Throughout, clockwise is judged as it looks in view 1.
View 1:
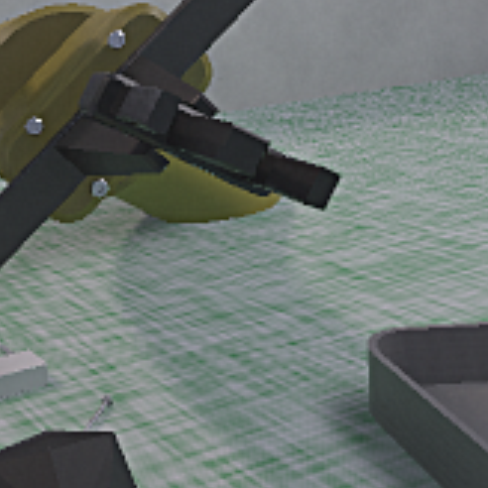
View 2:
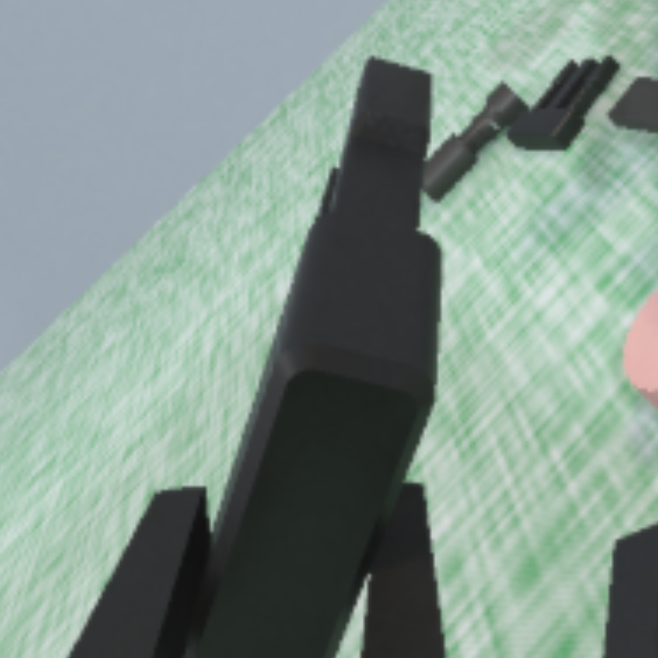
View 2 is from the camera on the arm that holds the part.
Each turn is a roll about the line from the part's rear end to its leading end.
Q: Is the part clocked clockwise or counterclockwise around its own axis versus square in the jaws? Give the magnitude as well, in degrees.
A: Counterclockwise, 17.8°
